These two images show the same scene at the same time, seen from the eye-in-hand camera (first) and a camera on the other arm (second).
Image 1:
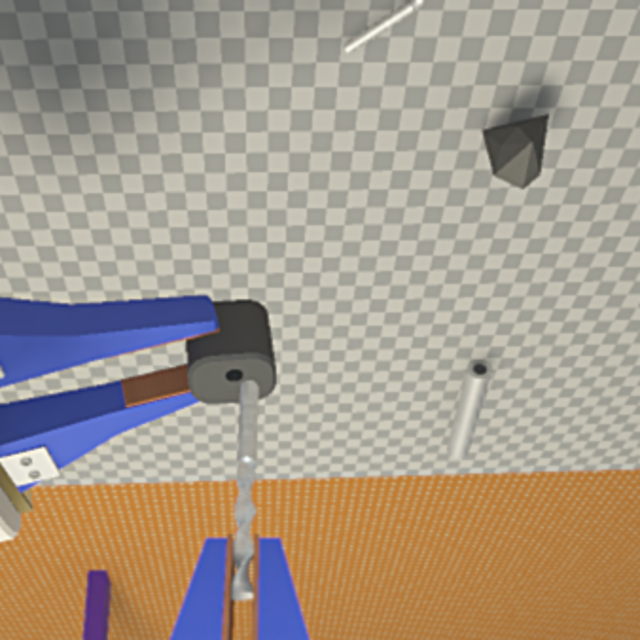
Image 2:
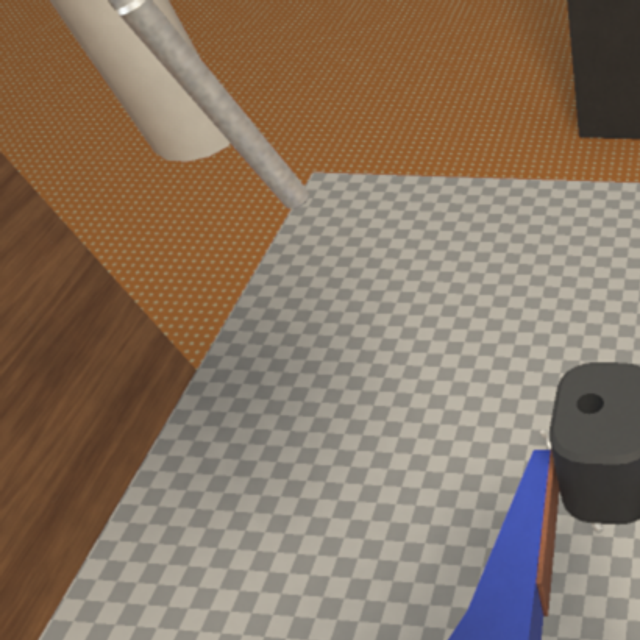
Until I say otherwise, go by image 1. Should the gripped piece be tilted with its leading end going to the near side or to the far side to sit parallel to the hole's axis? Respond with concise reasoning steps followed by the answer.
If it were straight, the gripped piece would be seen about 48° from end-on
It's seen about 34° from end-on
Its tail end leans 48 - 34 = 14° to the near side, so its leading end points to the far side
Answer: Near side
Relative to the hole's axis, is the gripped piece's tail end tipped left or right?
Left
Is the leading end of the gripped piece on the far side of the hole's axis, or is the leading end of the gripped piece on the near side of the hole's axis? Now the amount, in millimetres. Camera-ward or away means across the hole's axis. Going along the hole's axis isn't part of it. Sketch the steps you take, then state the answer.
Image 1: leading end at (249, 387), hole at (234, 375)
Image 2: leading end at (299, 201), hole at (590, 403)
Let g be the gap along the axis, d the offset away from image 1's camera, and s the offset to the right in image 1
s ≈ 3.7 mm
In image 1 it looks 3.1 mm out along the axis: 0.74 g + 0.68 d - 0.01 s = 3.1
In image 2 it looks -43.9 mm across the axis (right is positive): 0.99 d + 0.14 s = -43.9
Solving: g = 45.5 mm, d = -44.9 mm
Answer: 44.9 mm to the near side
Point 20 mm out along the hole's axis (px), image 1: (239, 424)
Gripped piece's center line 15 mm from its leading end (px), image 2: (226, 115)
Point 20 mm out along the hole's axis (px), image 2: (582, 333)
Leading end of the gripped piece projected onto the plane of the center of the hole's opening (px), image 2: (389, 390)
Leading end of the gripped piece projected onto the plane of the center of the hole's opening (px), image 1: (234, 259)
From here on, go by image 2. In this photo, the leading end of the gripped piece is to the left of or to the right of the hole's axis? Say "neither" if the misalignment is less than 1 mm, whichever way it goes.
Left
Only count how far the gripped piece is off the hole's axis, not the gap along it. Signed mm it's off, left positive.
40.6 mm
